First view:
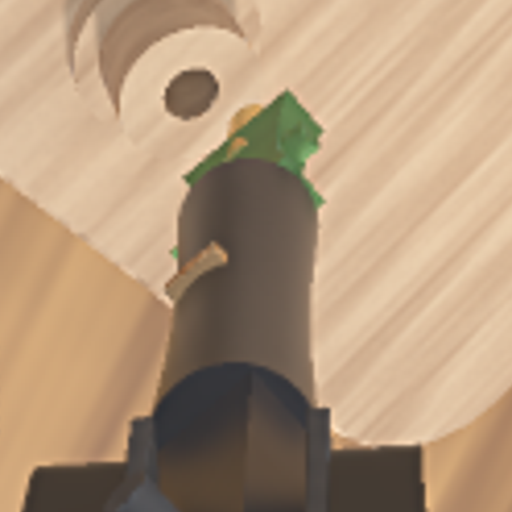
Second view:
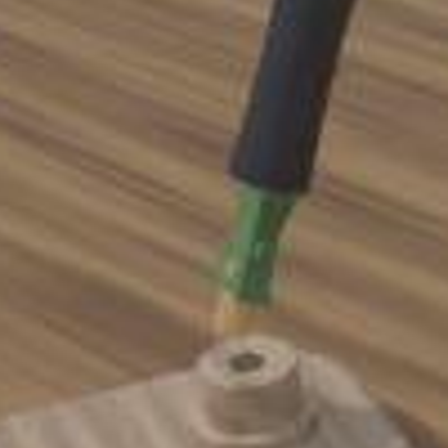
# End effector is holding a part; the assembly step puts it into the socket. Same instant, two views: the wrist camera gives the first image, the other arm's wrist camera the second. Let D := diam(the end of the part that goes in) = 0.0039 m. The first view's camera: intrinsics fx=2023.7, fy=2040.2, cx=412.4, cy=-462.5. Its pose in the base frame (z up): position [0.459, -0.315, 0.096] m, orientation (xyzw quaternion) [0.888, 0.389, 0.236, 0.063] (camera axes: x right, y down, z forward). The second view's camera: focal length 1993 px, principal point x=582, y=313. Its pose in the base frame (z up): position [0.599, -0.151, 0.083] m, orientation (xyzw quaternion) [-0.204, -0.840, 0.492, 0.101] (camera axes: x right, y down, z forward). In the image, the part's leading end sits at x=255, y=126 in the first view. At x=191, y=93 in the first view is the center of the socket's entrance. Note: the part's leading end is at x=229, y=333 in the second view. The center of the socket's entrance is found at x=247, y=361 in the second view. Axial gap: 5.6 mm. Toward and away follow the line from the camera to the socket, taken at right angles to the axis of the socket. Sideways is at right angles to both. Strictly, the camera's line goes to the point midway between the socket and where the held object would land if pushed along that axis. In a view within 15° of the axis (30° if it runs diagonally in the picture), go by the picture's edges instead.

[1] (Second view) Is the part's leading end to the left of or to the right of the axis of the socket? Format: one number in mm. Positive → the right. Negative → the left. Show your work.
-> Tip at x=229, y=333, socket at x=247, y=361
Gap along the axis ≈ 5.6 mm
Pushed straight in, it lands at x=235, y=376
Its miss has a component of 13.8 px to the left
Scale that way ≈ 8.87 px/mm
Offset = 13.8 / 8.87 = 1.6 mm
Answer: -1.6

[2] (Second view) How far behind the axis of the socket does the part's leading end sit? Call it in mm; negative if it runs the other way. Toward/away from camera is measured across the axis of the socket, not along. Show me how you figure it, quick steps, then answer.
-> The second view: tip at x=229, y=333, socket at x=247, y=361
The first view: tip at x=255, y=126, socket at x=191, y=93
Let g be the gap along the axis, d the offset away from the second view's camera, and s the offset to the right in the second view
s ≈ -1.6 mm
In the second view it looks 3.4 mm out along the axis: 0.86 g + 0.5 d = 3.4
In the first view it looks 3.0 mm across the axis (right is positive): -1.0 d - 0.08 s = 3.0
Solving: g = 5.6 mm, d = -2.9 mm
Answer: -2.9

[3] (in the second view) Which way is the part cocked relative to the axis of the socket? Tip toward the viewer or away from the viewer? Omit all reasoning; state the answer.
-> Toward

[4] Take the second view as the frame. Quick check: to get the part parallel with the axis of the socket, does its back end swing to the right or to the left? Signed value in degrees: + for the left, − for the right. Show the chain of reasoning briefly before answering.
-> Tip at x=229, y=333
30 mm back along its center line: x=294, y=77
If it were straight, that would be at x=195, y=86
The difference has a component of 100.2 px to the right
At about 9.48 px/mm, that's 100.2 / 9.48 = 10.6 mm
Its back end leans asin(10.6 / 30) = 21° that way, so its tip points to the left
Answer: 21

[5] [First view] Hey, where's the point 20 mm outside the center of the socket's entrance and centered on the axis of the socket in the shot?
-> x=272, y=252

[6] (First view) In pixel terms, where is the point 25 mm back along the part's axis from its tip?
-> x=245, y=273

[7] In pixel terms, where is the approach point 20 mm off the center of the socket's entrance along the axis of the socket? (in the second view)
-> x=226, y=205

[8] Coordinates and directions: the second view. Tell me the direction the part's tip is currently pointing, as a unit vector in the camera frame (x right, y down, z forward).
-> [-0.28, 0.93, 0.24]

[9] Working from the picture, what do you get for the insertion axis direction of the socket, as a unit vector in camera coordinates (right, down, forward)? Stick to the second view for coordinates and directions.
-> [0.03, 0.87, 0.50]

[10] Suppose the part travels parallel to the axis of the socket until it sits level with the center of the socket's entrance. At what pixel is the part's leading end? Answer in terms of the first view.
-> x=233, y=86

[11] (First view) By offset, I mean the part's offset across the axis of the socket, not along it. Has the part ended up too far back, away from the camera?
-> Yes

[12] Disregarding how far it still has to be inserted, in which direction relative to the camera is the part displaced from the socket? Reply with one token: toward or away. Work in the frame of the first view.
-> away
